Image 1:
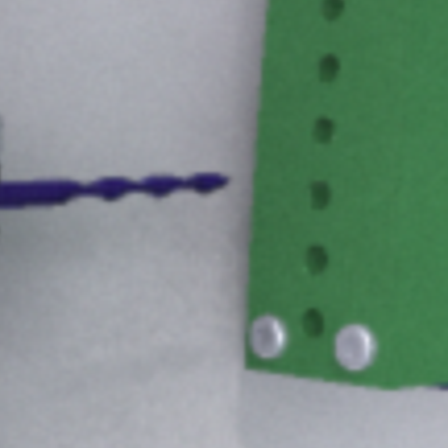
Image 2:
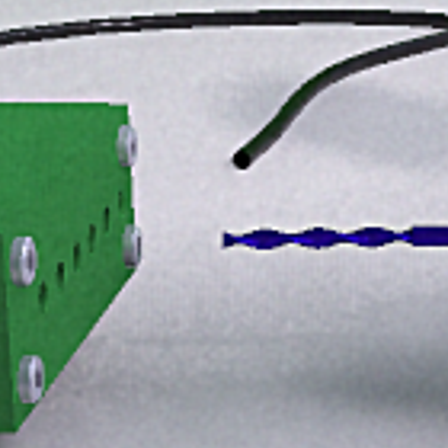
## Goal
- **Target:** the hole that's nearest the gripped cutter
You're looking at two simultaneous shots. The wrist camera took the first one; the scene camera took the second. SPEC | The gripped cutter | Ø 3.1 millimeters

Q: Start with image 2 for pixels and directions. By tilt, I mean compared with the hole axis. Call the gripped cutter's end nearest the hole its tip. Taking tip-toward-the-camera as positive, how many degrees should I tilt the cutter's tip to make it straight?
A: -6 degrees
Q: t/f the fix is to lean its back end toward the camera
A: true
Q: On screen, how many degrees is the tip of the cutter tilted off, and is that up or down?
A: 2°, down
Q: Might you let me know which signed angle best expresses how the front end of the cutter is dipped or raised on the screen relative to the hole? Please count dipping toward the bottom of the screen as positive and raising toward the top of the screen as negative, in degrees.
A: +2°
